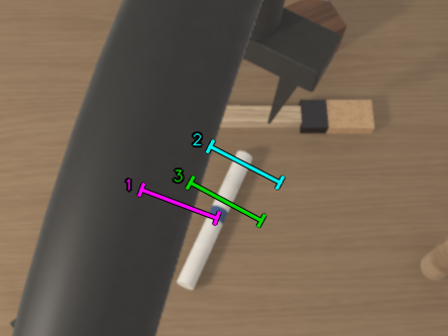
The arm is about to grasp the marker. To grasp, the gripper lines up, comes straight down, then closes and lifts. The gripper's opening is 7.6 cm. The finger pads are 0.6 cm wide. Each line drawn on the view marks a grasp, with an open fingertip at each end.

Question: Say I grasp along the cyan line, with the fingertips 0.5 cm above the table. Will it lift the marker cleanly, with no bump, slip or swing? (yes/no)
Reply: yes
